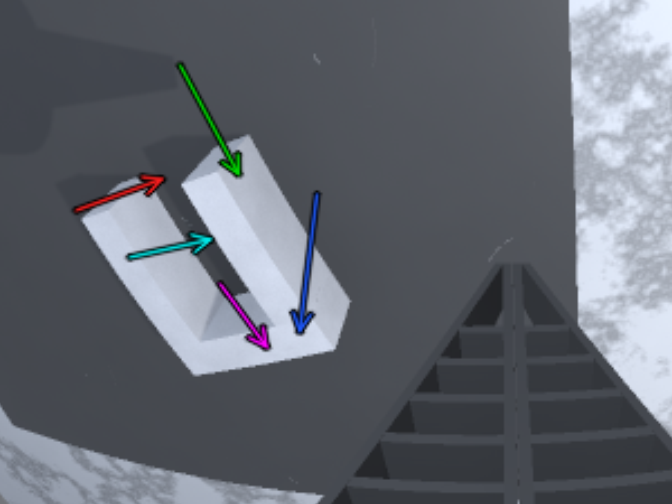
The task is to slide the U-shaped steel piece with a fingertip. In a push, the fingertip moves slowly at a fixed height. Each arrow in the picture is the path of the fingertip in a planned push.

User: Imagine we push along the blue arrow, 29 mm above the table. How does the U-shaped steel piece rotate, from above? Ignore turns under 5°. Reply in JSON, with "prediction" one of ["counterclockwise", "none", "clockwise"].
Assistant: {"prediction": "clockwise"}
